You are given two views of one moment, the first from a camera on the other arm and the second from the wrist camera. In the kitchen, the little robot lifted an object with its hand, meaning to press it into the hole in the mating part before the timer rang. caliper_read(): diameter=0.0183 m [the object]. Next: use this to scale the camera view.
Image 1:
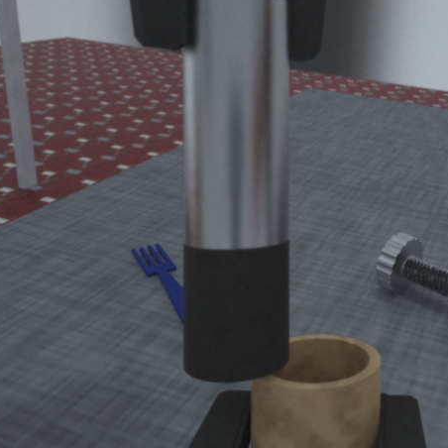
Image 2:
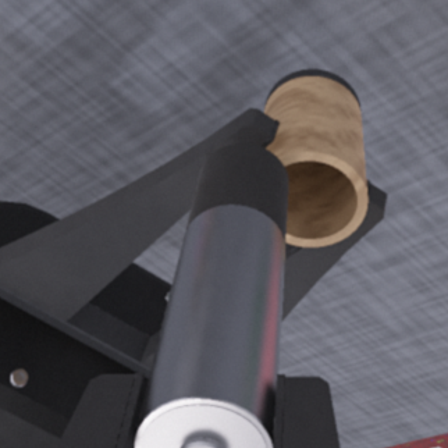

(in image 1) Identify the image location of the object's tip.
(237, 363)
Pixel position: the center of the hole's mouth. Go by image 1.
(316, 358)
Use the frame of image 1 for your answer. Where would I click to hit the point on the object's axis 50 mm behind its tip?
(237, 84)
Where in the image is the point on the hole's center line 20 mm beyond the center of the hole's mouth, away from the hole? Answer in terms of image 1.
(317, 252)
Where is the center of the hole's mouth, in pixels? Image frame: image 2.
(309, 200)
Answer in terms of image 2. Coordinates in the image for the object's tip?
(244, 181)
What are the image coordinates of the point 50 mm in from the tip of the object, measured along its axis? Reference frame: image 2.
(216, 365)
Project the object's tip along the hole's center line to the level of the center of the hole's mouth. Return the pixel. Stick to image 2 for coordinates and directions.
(244, 179)
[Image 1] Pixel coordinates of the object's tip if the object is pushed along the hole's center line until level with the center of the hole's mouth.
(237, 366)
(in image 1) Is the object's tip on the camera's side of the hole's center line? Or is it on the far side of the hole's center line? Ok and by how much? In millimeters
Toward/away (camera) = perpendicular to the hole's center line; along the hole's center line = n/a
camera's side, 1 mm
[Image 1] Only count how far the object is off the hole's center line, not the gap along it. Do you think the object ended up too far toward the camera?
Yes
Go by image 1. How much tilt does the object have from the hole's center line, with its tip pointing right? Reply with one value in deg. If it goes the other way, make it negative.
0
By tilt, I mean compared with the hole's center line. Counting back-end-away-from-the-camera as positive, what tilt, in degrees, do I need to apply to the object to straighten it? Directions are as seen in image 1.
-3 degrees
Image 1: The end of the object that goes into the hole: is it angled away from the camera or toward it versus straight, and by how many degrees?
Toward the camera, 3°
